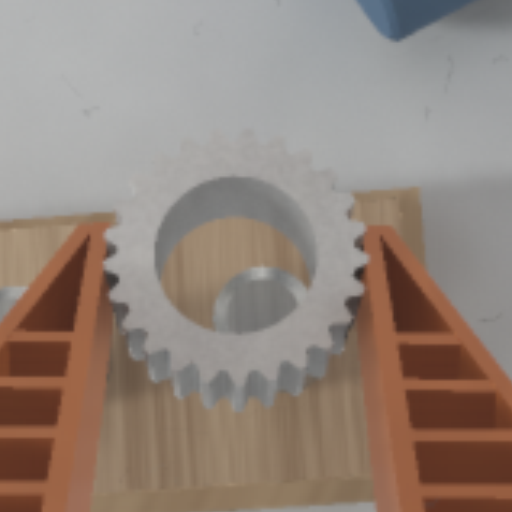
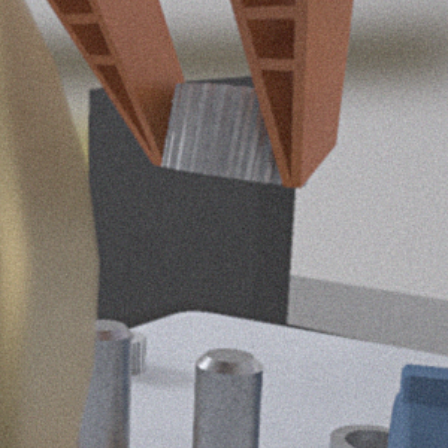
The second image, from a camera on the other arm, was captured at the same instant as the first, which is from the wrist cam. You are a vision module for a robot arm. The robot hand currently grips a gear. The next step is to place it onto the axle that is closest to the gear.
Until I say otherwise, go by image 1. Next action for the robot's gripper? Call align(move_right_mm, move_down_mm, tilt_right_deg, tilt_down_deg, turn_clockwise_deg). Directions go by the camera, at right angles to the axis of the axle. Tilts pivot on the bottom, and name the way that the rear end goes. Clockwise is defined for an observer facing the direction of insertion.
align(0.0, -2.1, -6, 5, 0)
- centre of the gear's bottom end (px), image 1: [235, 290]
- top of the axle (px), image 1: [262, 314]
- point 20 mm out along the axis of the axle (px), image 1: [249, 293]
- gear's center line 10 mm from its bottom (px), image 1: [235, 268]
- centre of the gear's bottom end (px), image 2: [232, 175]
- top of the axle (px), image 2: [229, 355]
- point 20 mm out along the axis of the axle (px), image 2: [234, 262]
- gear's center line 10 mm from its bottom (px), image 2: [241, 125]
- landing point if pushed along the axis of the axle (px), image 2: [223, 357]
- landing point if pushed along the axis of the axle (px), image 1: [262, 330]
